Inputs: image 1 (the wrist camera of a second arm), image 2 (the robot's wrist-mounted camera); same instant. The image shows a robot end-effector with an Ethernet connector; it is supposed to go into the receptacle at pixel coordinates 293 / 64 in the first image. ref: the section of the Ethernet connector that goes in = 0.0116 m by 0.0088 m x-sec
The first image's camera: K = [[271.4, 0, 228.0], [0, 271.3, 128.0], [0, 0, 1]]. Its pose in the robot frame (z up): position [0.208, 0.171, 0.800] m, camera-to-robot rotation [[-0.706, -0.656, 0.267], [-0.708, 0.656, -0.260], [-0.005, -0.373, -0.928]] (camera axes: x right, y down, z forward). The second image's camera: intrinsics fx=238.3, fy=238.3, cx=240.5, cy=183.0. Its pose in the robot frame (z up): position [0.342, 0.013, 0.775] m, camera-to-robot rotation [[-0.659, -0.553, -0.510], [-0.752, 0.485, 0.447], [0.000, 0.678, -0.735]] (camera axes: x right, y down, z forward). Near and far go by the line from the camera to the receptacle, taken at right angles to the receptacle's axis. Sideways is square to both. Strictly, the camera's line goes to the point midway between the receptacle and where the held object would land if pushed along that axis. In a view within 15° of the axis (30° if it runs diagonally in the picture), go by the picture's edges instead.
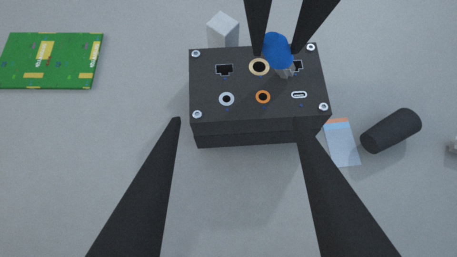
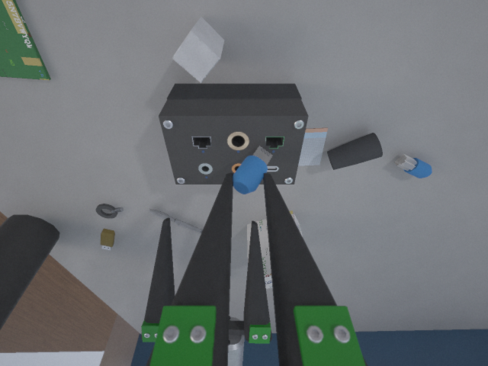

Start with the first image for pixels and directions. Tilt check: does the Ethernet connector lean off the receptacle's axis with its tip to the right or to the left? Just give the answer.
Right
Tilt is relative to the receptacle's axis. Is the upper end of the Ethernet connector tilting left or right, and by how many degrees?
Left, 22 degrees
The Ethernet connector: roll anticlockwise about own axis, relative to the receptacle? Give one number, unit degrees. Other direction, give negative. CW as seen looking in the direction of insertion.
-27
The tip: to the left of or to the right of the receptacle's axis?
Left
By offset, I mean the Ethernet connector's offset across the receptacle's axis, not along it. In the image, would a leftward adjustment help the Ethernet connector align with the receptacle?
No
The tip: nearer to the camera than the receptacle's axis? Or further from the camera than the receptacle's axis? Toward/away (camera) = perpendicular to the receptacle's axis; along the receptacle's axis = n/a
Nearer
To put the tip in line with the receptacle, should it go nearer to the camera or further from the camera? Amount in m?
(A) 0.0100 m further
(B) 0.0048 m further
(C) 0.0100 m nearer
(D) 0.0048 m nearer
A
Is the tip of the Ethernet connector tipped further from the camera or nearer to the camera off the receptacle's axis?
Further
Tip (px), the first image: (286, 71)
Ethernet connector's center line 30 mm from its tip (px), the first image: (274, 47)
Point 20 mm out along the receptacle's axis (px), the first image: (300, 47)
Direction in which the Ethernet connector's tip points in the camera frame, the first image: [0.42, 0.32, 0.85]
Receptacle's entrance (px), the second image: (274, 141)
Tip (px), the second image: (264, 153)
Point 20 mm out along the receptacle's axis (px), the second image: (277, 158)
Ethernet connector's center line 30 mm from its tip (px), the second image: (247, 178)
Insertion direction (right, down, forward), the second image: [0.00, -0.68, 0.74]
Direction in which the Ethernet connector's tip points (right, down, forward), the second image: [0.42, -0.61, 0.67]
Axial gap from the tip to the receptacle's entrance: 0.0035 m
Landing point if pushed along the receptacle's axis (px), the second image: (263, 150)
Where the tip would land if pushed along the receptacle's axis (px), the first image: (285, 74)
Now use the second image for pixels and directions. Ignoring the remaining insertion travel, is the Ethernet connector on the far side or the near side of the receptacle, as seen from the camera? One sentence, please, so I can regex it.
It is on the far side.
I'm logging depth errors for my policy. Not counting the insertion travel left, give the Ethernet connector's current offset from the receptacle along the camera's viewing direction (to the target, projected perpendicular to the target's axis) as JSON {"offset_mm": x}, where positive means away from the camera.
{"offset_mm": 6.1}
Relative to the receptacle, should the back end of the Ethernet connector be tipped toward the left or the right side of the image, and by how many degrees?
Toward the right side, 24 degrees
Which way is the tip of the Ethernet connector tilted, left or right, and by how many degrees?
Right, 24 degrees
